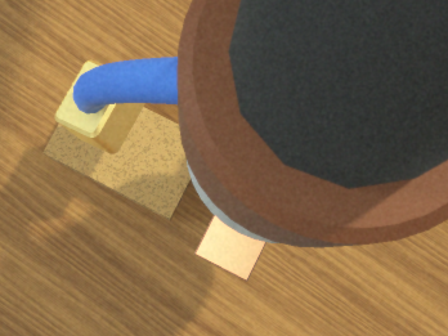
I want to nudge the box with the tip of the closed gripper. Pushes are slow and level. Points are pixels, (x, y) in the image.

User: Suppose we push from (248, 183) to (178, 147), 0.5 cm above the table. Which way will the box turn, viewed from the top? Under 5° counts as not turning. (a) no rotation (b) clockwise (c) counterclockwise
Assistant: c
